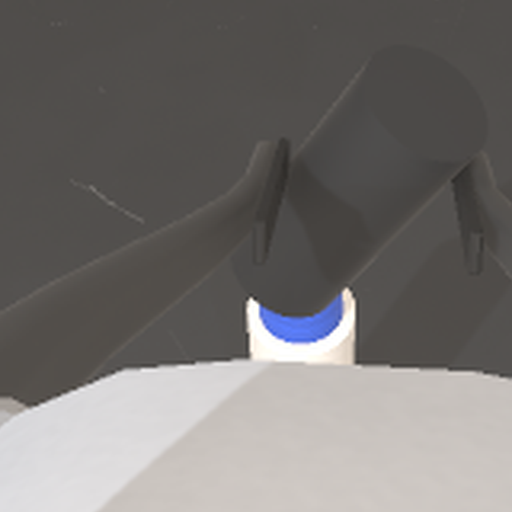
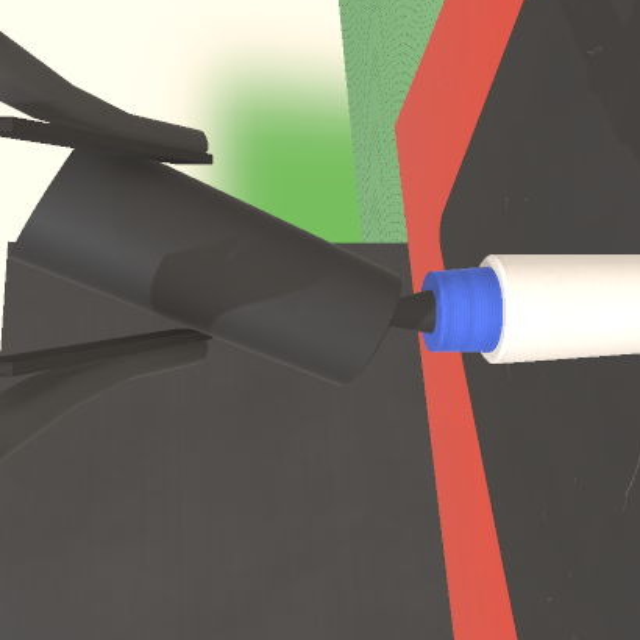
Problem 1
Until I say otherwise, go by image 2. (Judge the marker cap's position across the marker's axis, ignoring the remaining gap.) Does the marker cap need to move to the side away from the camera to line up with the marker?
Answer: Yes

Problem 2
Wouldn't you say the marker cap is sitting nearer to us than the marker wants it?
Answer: Yes

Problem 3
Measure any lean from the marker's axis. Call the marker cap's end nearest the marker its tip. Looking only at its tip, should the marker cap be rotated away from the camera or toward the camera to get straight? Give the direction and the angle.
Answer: Toward the camera, 4°

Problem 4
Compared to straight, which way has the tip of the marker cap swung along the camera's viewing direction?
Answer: Away from the camera

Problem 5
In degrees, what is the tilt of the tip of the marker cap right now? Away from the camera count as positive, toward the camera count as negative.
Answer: +4°

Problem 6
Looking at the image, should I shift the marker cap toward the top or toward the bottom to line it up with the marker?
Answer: Shift it toward the top of the image.

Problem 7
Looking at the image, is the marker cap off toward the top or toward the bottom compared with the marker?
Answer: It's off toward the bottom of the image.

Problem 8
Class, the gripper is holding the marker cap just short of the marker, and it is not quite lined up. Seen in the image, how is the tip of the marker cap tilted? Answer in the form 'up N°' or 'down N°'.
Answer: down 26°

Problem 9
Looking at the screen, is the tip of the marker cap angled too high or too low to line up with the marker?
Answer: Too low
